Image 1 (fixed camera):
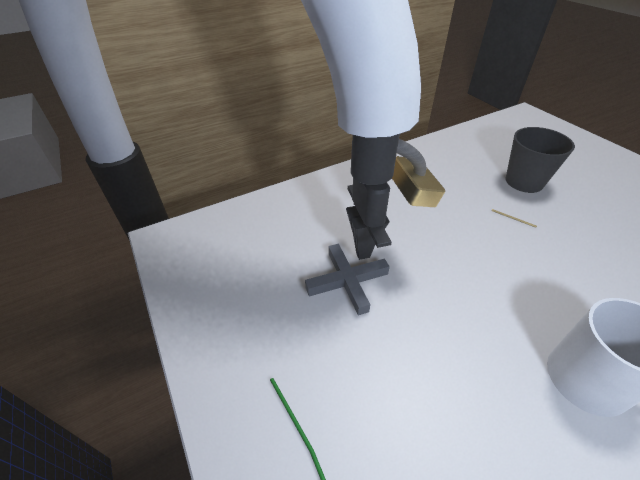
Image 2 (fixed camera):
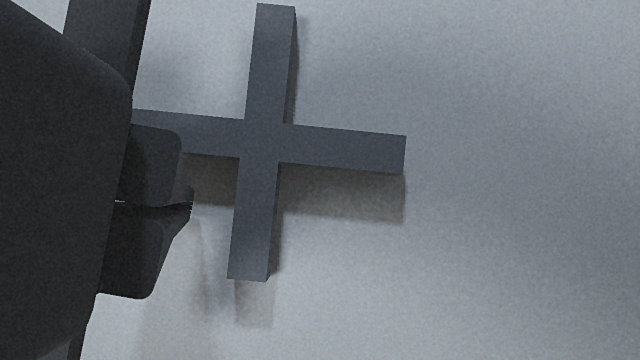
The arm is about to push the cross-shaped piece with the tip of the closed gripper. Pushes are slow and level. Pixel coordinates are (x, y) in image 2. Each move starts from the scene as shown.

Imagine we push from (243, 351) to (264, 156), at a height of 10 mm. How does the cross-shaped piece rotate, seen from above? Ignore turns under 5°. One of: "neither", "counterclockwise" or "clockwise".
neither

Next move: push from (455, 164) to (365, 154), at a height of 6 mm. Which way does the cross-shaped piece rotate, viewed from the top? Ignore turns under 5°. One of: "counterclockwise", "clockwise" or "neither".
neither

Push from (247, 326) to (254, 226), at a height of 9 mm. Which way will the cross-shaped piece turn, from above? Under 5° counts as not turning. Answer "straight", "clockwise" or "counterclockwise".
straight

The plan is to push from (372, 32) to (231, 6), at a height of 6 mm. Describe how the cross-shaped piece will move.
It slides, and turns counterclockwise by about 30° (seen from above).

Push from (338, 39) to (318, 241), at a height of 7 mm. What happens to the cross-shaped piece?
It slides, and turns clockwise by about 45° (seen from above).

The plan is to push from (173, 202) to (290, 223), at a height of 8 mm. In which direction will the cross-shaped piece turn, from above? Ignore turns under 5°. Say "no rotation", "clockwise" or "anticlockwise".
anticlockwise

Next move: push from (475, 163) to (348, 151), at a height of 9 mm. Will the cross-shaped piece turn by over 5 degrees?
No

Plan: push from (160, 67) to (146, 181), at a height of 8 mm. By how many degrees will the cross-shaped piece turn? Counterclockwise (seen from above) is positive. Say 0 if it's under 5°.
30

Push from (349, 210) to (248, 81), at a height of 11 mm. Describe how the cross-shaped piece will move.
It slides, and turns counterclockwise by about 30° (seen from above).

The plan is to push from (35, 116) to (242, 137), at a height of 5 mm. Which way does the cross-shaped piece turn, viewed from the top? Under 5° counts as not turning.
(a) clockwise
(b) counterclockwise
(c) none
c
